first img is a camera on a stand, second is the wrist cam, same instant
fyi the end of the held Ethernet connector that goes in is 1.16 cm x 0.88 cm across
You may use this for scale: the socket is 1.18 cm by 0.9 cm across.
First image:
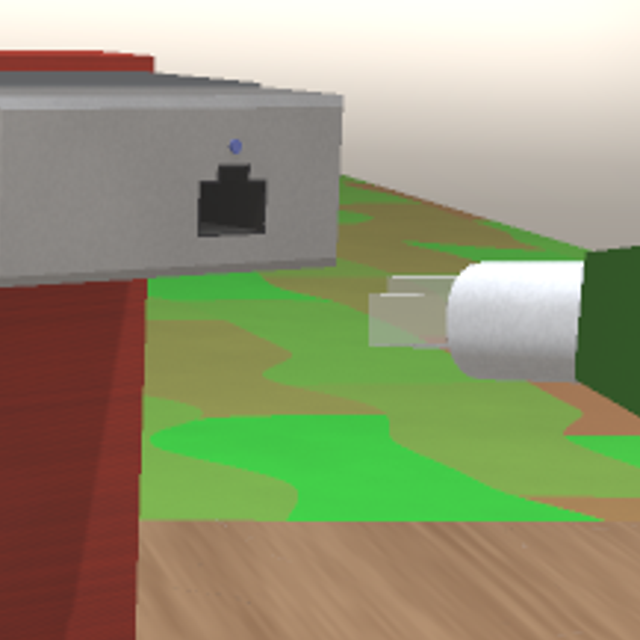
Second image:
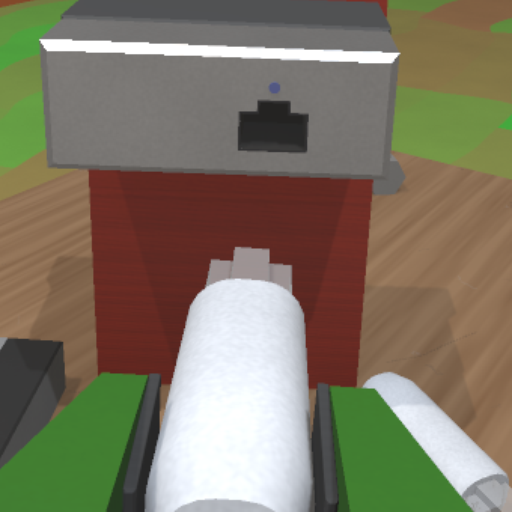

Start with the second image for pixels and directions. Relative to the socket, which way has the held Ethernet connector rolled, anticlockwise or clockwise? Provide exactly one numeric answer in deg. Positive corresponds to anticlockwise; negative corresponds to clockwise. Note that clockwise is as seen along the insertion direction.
-2

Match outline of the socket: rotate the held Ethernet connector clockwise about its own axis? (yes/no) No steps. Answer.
No
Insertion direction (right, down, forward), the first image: [-0.69, -0.16, 0.70]
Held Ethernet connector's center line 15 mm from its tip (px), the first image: (485, 320)
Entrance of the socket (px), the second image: (273, 132)

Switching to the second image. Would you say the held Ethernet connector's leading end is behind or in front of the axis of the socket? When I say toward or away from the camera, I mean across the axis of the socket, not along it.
Behind

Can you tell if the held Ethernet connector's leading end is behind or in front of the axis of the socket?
Behind
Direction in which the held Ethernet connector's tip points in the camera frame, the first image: [-0.69, -0.05, 0.72]

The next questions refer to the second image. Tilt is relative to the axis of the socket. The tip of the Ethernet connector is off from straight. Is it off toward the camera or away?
away

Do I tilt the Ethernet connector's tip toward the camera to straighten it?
Yes.
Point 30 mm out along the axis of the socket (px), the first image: (386, 230)
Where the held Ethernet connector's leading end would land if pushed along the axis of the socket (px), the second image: (257, 186)
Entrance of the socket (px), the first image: (232, 208)
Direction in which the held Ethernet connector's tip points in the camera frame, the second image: [-0.01, -0.25, 0.97]
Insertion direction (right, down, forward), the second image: [-0.01, -0.36, 0.93]
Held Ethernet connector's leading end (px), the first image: (399, 319)
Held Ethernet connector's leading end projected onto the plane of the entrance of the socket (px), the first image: (215, 287)
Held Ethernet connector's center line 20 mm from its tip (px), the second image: (244, 347)
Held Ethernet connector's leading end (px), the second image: (249, 282)
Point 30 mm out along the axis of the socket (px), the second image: (270, 200)
